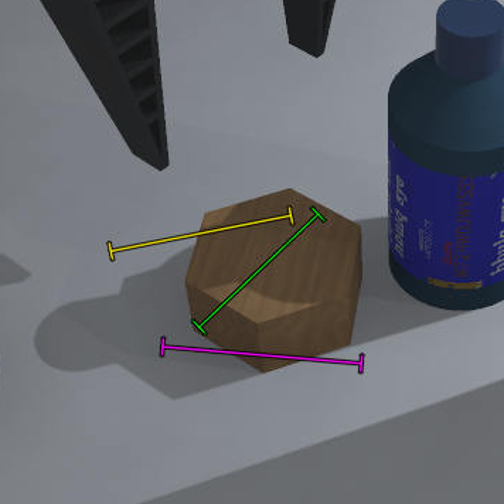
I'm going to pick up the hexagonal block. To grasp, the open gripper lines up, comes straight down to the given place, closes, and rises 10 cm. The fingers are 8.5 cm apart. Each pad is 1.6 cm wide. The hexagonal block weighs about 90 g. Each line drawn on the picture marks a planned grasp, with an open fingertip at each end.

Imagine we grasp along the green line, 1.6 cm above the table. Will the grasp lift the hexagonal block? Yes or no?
Yes
